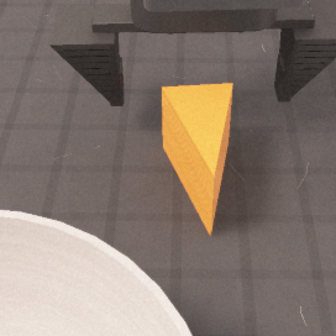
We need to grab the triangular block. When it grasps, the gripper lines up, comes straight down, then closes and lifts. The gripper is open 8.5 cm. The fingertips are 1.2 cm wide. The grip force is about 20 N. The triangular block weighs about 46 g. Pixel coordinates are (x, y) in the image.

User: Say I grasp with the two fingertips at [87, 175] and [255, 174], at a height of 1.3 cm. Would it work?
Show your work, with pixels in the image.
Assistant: Way in: clear.
The fingers overlap it by 3.0 cm from their tips.
Width at the pads: 2.0 cm
Once gripped, the pads press on it about 15° from head-on.
Weight: about 46 g
Center of mass: [201, 143], 1.4 cm horizontally from the middle of where it's gripped
The pads can hold that.
Answer: Yes.
